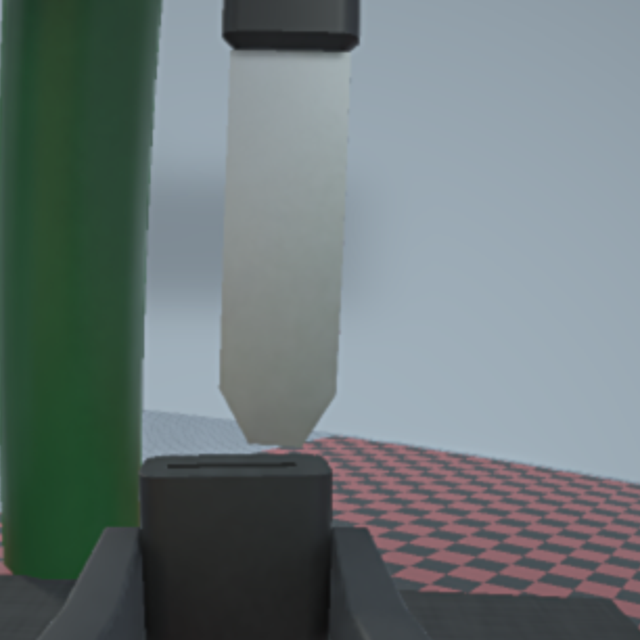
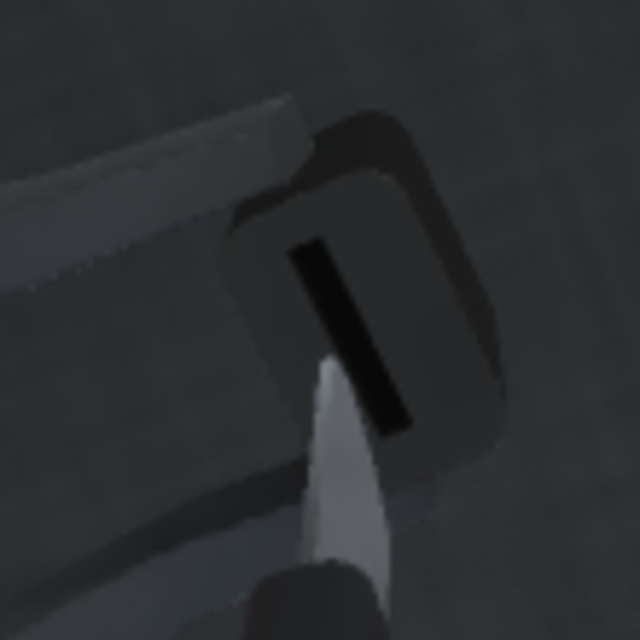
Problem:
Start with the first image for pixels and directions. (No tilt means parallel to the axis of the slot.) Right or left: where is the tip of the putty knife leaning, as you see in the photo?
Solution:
left
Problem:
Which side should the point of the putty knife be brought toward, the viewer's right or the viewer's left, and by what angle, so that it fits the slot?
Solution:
The viewer's right, 2.2°
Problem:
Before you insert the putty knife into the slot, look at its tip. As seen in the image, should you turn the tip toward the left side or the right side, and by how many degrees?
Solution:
The right side, 2.2 degrees
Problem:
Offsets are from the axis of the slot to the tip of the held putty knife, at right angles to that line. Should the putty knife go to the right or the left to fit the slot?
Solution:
It should go to the left.
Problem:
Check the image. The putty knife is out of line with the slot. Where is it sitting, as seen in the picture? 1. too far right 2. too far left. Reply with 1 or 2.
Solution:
1
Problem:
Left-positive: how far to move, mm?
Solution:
6.4 mm
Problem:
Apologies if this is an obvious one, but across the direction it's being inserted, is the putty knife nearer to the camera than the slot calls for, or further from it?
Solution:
nearer
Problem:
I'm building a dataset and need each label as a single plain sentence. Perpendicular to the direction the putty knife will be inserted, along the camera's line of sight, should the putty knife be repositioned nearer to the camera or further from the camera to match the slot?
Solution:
It should be repositioned further from the camera.
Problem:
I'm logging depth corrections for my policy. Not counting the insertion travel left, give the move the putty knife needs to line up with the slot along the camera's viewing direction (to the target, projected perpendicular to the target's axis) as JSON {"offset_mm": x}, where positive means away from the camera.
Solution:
{"offset_mm": 2.0}
